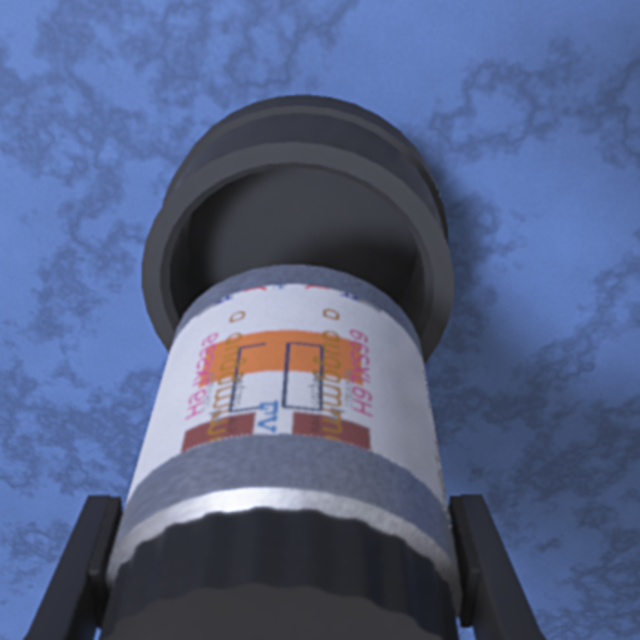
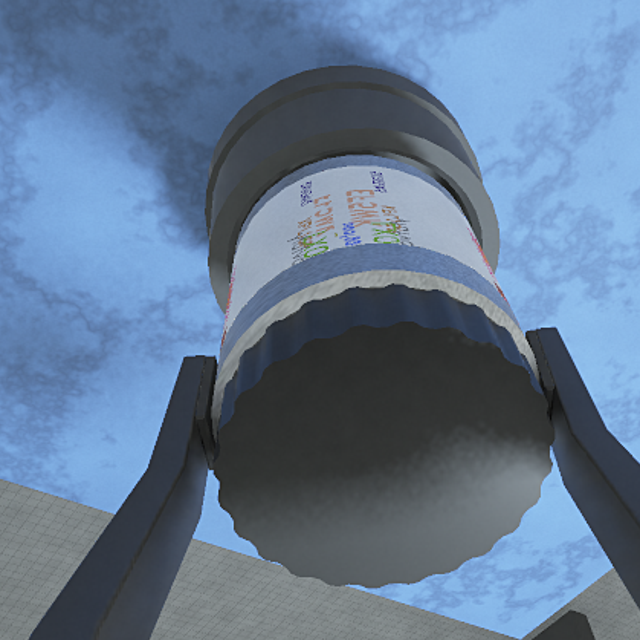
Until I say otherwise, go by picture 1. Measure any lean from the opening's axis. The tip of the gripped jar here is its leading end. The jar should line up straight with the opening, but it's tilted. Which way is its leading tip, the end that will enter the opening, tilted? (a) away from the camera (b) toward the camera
b

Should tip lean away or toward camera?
away

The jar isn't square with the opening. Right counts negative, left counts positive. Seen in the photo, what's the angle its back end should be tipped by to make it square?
2.5°

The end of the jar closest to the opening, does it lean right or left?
It leans left.

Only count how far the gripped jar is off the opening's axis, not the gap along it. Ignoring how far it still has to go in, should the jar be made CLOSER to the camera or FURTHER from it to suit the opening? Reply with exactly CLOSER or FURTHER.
CLOSER

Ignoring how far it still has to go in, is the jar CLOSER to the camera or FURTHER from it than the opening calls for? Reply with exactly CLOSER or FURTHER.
FURTHER

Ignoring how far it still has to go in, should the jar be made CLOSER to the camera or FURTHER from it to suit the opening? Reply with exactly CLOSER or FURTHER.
CLOSER

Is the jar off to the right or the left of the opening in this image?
The right
